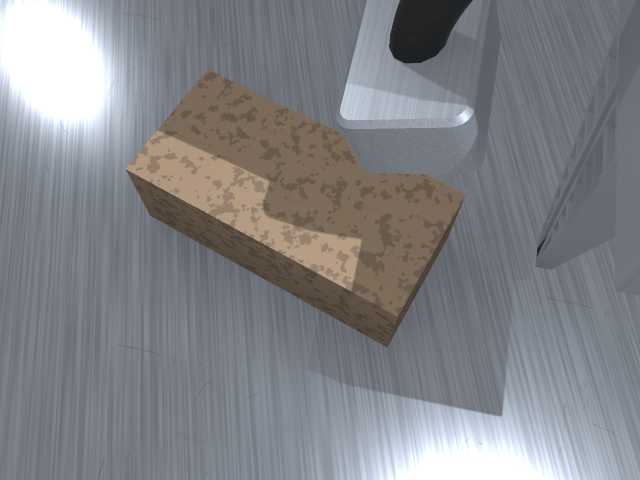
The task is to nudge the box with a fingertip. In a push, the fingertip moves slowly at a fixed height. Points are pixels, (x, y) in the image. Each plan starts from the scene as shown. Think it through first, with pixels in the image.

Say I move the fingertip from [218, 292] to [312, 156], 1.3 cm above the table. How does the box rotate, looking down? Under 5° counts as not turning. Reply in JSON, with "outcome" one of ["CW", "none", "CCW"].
Center of mass: [295, 205]
Looking along the push, its line passes 0.8 cm left of the center of mass.
Pushing on the left turns it clockwise.
Answer: {"outcome": "CW"}

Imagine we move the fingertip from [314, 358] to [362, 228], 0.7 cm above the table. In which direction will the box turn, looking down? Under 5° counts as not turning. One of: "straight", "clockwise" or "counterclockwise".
Center of mass: [295, 205]
Looking along the push, its line passes 2.6 cm right of the center of mass.
Pushing on the right turns it counterclockwise.
Answer: counterclockwise

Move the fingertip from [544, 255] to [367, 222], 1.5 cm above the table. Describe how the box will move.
Center of mass: [295, 205]
The line of the push goes through the center of mass.
That leaves almost no lever to turn it.
Answer: It slides along with almost no turn.

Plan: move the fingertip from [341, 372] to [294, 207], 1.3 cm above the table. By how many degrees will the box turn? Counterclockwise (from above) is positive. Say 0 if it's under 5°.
Center of mass: [295, 205]
The line of the push goes through the center of mass.
The fingertip meets that side 45° from head-on, so it slides along it, and the force ends up right of the center of mass.
That turns it counterclockwise.
Answer: 19

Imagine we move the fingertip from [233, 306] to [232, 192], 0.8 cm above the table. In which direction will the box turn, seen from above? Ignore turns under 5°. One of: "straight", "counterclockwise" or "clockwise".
Center of mass: [295, 205]
Looking along the push, its line passes 2.6 cm left of the center of mass.
Pushing on the left turns it clockwise.
Answer: clockwise

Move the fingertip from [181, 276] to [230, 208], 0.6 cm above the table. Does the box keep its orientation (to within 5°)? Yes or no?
Center of mass: [295, 205]
Looking along the push, its line passes 2.7 cm left of the center of mass.
Pushing on the left turns it clockwise.
Answer: No

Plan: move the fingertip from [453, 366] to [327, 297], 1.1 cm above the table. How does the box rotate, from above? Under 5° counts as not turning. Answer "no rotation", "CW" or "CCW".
Center of mass: [295, 205]
Looking along the push, its line passes 2.4 cm left of the center of mass.
Pushing on the left turns it clockwise.
Answer: CW

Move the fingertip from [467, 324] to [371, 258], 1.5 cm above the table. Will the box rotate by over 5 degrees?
Center of mass: [295, 205]
Looking along the push, its line passes 0.1 cm right of the center of mass.
That leaves almost no lever to turn it.
Answer: No.
